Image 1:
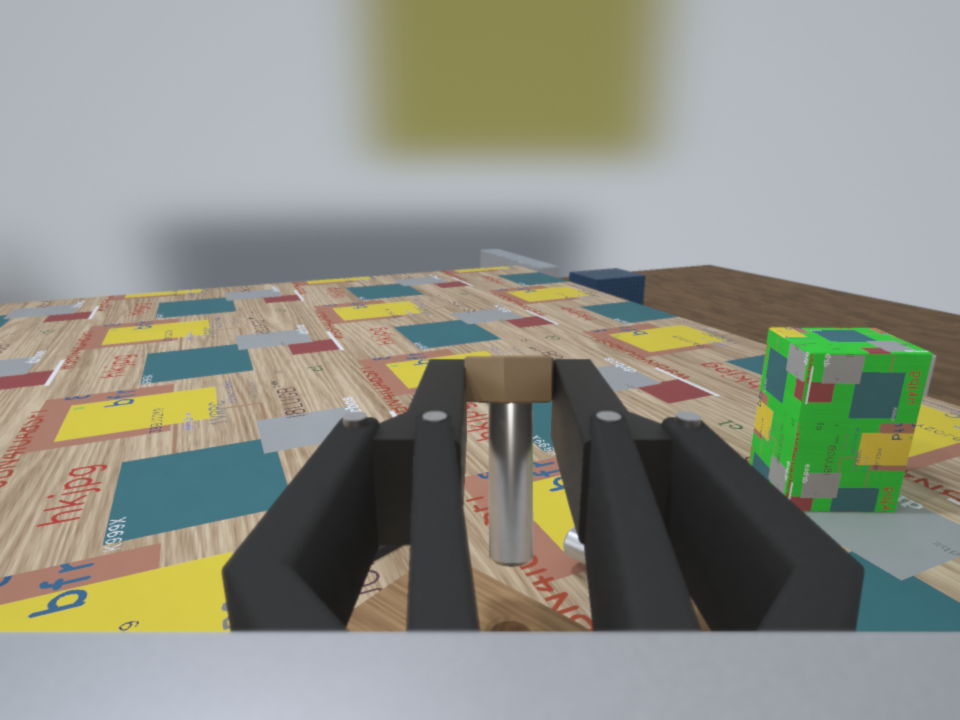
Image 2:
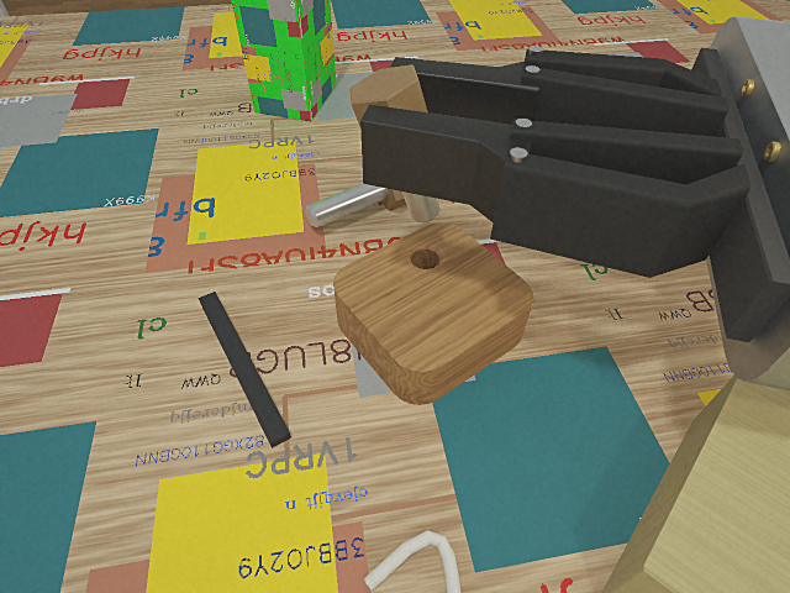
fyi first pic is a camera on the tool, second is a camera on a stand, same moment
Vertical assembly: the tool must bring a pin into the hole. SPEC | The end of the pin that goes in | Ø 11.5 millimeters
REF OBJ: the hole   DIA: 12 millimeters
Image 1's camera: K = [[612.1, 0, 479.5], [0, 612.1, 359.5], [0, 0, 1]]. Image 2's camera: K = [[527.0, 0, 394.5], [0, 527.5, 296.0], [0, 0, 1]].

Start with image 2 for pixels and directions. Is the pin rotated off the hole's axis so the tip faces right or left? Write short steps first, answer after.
Tip at [426, 215]
50 mm back along its center line: [385, 91]
If it were straight, that would be at [435, 90]
The difference has a component of 50.2 px left
At about 3.18 px/mm, that's 50.2 / 3.18 = 15.8 mm
Its rear end leans asin(15.8 / 50) = 18° that way, so its tip points right
Answer: right
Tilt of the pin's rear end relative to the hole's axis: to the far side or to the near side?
far side
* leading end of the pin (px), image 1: [511, 561]
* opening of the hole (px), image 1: [510, 633]
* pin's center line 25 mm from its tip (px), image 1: [510, 464]
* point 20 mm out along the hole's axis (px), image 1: [512, 570]
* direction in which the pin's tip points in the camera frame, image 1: [0.00, 1.00, -0.01]
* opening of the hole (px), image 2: [425, 257]
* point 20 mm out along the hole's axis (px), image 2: [428, 219]
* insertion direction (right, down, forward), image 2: [-0.01, 0.66, 0.75]
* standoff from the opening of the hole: 22.3 mm
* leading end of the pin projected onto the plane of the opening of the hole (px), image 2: [423, 257]
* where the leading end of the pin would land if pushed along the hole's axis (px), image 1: [509, 631]
